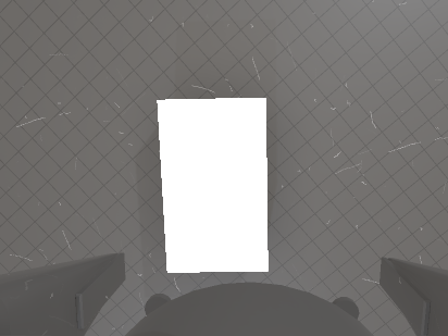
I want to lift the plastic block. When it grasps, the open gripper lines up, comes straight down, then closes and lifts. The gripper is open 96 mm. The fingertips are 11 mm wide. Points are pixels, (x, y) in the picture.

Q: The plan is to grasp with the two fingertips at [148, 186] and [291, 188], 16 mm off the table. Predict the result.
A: It's held firmly, and lifts cleanly.
